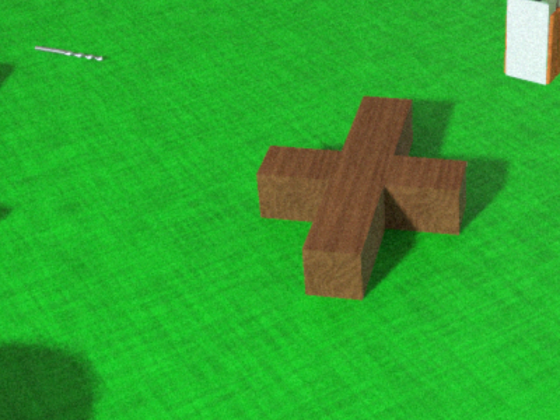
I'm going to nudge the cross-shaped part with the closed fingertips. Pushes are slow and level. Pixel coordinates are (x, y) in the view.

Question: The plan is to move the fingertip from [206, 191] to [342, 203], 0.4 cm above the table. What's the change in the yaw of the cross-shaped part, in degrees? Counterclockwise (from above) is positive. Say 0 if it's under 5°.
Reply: 0
